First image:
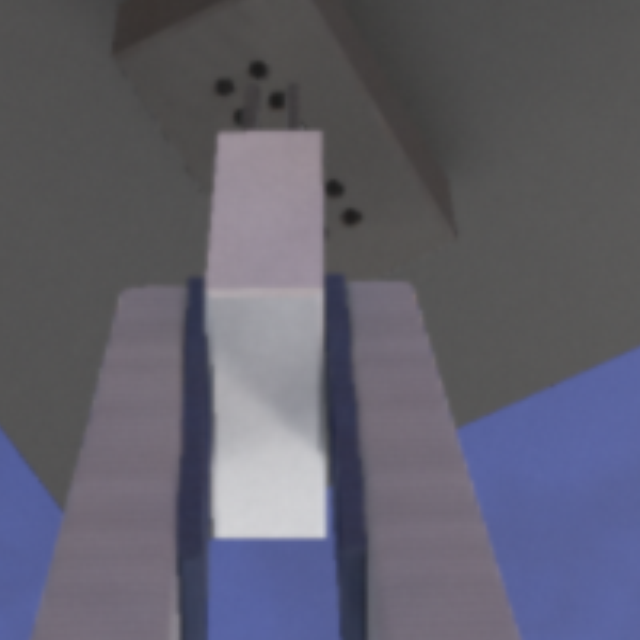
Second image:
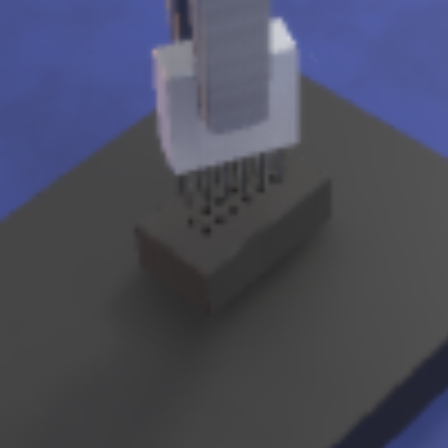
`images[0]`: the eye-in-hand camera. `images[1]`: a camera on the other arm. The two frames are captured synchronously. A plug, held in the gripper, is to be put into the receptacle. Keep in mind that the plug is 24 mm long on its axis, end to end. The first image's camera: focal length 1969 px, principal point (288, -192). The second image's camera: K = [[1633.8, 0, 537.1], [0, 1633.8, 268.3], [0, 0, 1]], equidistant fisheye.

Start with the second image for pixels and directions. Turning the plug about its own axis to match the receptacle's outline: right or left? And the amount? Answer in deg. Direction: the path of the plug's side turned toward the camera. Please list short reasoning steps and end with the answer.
Across its tip, its midline runs from (185, 199) to (278, 175)
Matched to the receptacle, that would run from (197, 214) to (265, 161)
So it's rolled about 28° left
Answer: 28° right

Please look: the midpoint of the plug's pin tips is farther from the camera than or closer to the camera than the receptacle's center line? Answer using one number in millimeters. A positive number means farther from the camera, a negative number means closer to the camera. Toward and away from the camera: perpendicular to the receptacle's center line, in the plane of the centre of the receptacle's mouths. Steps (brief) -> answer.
The second image: tip at (231, 187), receptacle at (233, 199)
The first image: tip at (274, 177), receptacle at (288, 154)
Let g be the gap along the axis, d the offset away from the second image's camera, and s the offset to the right in the second image
s ≈ 0.0 mm
In the second image it looks 1.6 mm out along the axis: 0.71 g + 0.7 d = 1.6
In the first image it looks -0.9 mm across the axis (right is positive): 0.96 d - 0.26 s = -0.9
Solving: g = 3.2 mm, d = -0.9 mm
Answer: -0.9

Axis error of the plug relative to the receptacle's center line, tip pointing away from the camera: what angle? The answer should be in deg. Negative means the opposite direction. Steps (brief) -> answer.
If it were straight, the plug would be seen about 46° from end-on
It's seen about 44° from end-on
Its back end leans 46 - 44 = 2° closer to the camera, so its tip points farther from the camera
Answer: 2

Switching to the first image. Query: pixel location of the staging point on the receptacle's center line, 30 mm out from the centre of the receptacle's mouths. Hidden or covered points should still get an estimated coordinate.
(297, 460)

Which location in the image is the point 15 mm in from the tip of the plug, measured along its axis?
(270, 319)

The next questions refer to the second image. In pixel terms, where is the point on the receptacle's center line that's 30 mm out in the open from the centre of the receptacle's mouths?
(220, 19)

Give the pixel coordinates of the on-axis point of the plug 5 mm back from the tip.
(230, 159)

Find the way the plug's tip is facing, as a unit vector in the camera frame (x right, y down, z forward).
[-0.09, 0.66, 0.74]

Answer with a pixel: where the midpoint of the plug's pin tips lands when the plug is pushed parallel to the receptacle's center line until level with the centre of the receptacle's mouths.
(233, 205)

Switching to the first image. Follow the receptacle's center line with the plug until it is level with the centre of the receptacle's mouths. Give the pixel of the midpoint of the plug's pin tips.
(274, 150)

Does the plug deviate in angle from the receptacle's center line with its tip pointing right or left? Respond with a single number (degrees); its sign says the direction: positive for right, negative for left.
1
